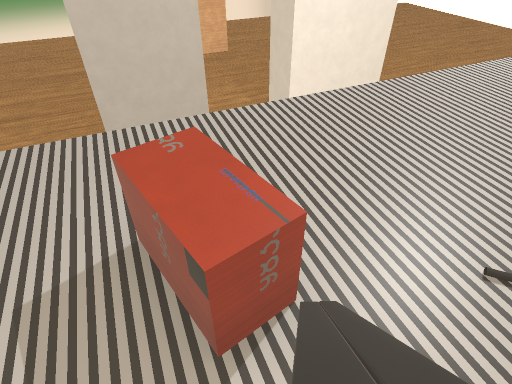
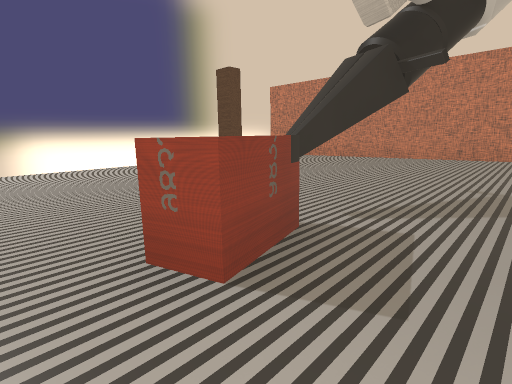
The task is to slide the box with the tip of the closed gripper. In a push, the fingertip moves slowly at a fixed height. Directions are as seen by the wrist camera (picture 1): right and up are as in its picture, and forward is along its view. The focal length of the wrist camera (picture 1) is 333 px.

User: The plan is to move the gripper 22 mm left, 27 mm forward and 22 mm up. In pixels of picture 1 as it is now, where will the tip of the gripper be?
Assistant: (255, 247)

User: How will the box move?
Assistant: It slides along with almost no turn.
